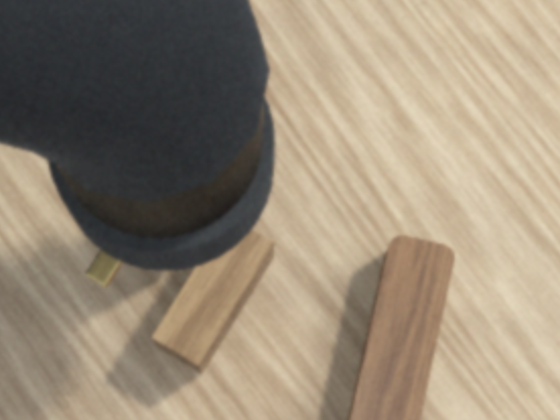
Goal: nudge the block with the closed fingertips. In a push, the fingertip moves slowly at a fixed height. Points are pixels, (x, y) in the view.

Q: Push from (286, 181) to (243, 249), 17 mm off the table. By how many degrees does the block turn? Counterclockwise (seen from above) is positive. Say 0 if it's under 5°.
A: 0
